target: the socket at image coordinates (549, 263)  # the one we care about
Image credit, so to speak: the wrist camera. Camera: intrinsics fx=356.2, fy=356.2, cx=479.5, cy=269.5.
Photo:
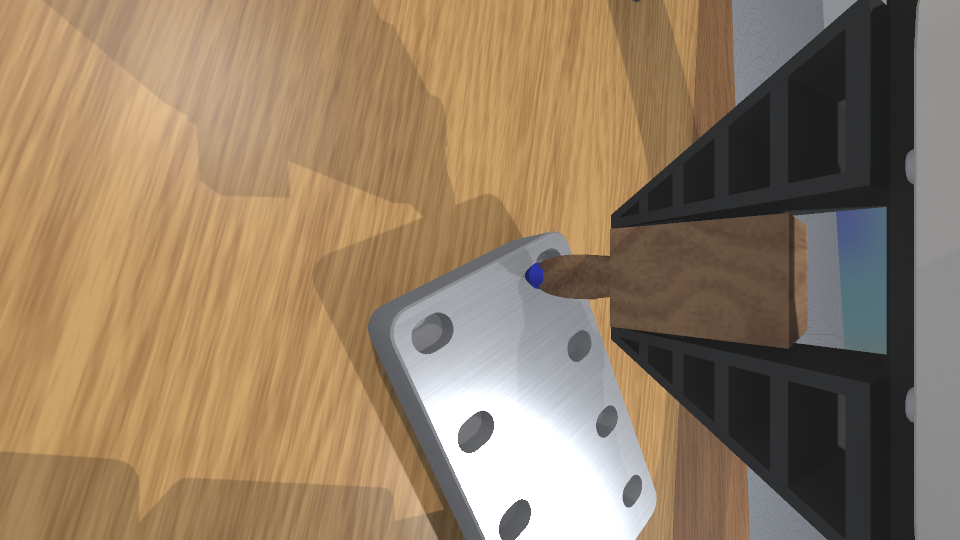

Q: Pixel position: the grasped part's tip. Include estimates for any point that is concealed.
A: (530,275)
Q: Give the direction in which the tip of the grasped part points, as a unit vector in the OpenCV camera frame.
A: [-0.68, 0.00, 0.74]
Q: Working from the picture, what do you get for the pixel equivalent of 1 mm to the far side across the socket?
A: 1.7
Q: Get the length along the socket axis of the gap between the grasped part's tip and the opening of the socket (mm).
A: 2.5
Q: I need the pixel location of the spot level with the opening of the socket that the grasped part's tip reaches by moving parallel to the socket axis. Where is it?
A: (526,275)
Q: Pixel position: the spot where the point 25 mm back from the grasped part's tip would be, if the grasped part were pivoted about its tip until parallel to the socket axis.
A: (577,271)
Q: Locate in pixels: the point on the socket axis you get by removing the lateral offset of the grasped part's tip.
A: (553,263)
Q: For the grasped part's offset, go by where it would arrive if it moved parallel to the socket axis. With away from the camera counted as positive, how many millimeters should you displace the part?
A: 13.9 mm
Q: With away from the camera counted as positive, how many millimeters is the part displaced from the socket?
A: -13.9 mm
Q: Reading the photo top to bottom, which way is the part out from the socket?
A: Toward the bottom
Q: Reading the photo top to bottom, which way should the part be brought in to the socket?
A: Toward the top
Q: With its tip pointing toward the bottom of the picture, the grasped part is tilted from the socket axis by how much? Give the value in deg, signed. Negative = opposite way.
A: -4
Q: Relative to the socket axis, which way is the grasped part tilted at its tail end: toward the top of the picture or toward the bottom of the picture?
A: down
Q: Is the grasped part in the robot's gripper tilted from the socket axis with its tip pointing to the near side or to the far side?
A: near side
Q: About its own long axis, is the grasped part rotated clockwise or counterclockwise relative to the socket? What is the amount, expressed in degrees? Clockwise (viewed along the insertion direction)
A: 23° clockwise
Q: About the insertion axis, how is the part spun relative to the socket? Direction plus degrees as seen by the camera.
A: CW 23°
